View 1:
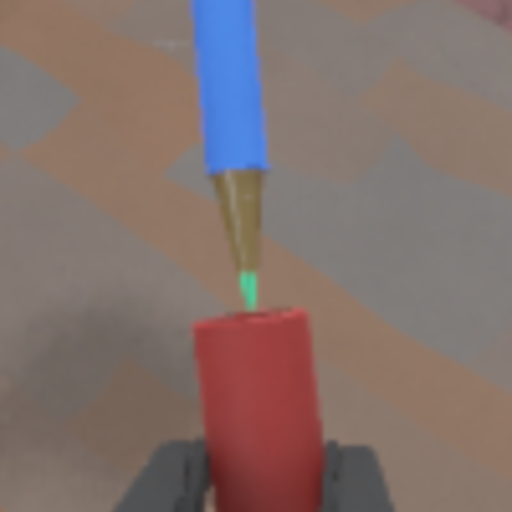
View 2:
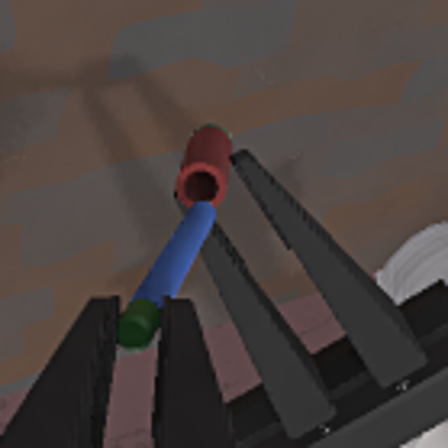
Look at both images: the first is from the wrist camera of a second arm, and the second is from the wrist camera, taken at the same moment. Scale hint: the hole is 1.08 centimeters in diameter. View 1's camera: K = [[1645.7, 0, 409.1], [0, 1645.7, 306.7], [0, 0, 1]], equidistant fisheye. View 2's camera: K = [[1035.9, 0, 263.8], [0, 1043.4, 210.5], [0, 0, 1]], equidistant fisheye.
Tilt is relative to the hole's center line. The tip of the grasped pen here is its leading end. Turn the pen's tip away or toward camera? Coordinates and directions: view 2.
toward
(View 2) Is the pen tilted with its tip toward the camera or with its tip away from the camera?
It's tilted 5° with its tip away from the camera.
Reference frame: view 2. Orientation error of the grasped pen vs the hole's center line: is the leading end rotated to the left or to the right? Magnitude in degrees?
5 deg right
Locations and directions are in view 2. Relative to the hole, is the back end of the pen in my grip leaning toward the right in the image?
No
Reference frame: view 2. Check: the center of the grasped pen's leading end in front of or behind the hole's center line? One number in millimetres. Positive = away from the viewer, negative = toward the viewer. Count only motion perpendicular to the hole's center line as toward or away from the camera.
3.0
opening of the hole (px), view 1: (250, 315)
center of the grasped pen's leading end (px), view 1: (251, 309)
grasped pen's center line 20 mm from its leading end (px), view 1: (236, 155)
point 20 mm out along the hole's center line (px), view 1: (233, 164)
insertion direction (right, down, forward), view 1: [0.11, 0.99, 0.07]
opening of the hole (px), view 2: (200, 187)
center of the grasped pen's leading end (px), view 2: (210, 200)
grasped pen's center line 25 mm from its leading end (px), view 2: (198, 220)
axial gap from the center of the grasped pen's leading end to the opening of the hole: 1.1 mm
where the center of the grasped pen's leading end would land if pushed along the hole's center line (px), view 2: (210, 199)
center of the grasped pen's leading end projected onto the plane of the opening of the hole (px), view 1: (252, 317)
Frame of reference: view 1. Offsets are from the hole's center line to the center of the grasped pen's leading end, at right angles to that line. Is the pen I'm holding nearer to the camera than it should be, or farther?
It's nearer than it should be.
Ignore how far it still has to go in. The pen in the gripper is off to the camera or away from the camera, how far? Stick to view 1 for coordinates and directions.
To the camera, 4.7 mm.
